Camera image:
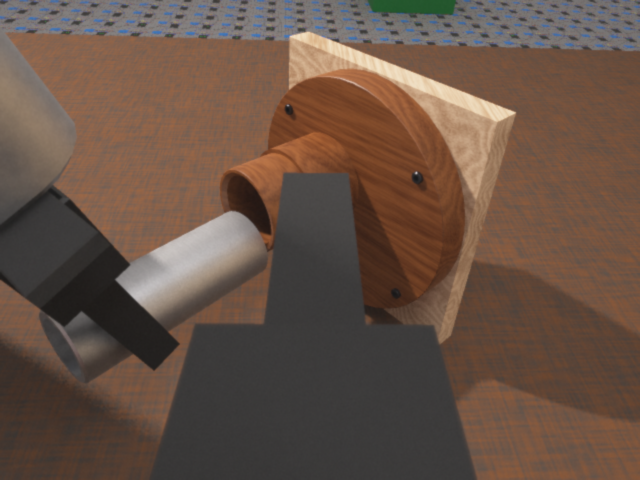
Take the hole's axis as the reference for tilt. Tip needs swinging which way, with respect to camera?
Toward the camera.

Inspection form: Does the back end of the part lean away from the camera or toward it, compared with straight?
The back end leans 4° toward the camera.

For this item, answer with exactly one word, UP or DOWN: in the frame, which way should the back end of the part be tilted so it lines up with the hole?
UP

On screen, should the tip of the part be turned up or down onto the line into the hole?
down

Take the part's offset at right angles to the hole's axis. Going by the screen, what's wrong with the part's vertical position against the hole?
It's low

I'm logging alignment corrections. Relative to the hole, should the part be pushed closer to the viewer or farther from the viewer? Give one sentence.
It should be pushed closer to the viewer.
